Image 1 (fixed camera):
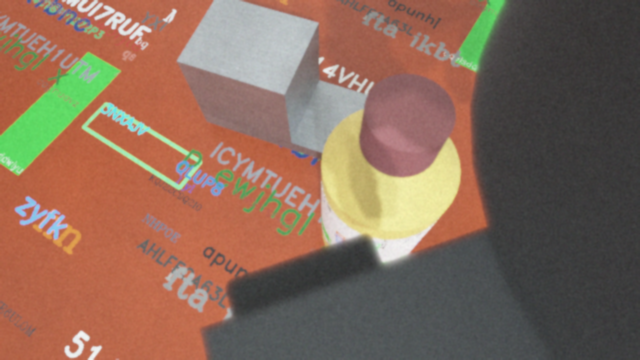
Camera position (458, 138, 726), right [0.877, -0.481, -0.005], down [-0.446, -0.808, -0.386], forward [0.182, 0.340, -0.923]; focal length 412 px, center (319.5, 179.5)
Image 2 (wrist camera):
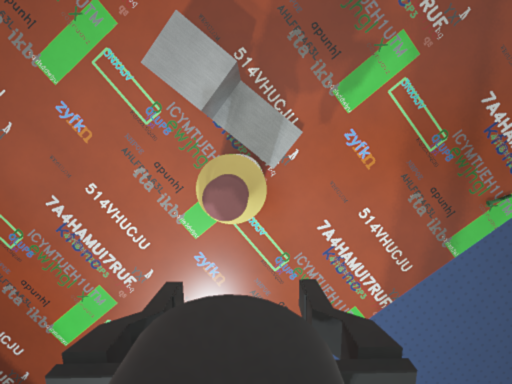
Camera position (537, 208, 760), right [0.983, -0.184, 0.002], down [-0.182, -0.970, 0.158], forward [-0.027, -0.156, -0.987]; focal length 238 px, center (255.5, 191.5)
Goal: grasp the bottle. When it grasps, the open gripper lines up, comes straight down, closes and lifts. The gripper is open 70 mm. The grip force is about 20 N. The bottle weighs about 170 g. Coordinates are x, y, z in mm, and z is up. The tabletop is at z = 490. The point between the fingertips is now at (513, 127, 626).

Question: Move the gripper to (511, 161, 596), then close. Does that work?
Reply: No

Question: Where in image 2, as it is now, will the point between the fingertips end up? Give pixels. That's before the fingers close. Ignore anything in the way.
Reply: (231, 225)

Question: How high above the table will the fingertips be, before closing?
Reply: 106 mm
